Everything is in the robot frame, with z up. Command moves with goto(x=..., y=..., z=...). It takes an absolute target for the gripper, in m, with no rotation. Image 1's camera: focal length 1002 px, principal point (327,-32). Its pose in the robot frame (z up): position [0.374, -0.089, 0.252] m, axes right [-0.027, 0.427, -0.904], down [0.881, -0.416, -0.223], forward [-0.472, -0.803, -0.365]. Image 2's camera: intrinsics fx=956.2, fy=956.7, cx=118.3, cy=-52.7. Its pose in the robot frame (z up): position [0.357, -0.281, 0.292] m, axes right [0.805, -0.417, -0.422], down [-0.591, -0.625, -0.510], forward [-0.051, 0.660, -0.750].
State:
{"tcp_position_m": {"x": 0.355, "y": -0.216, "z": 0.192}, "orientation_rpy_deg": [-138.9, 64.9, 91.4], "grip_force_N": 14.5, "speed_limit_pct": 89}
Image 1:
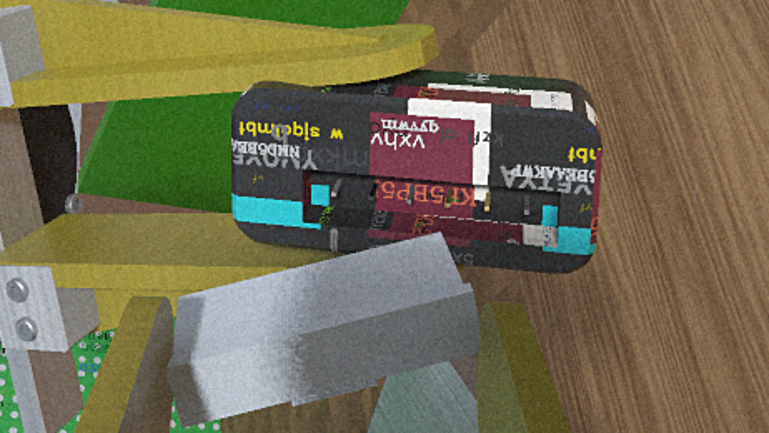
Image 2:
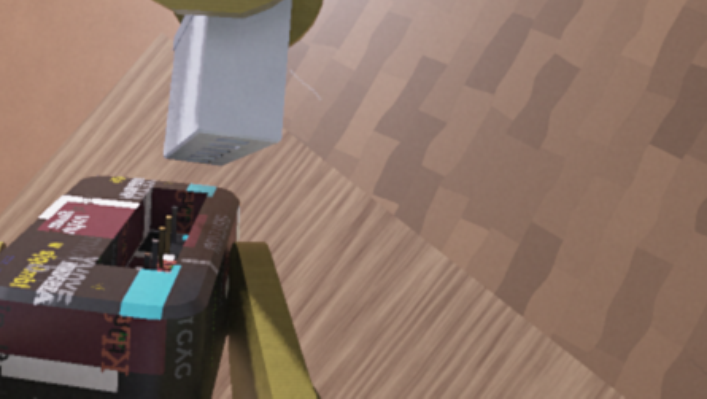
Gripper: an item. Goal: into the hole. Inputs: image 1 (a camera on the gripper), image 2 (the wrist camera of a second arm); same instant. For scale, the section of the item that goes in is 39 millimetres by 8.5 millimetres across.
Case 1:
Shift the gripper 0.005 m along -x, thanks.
goto(x=0.350, y=-0.216, z=0.192)
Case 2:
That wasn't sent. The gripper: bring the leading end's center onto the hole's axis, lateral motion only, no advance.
goto(x=0.350, y=-0.203, z=0.182)
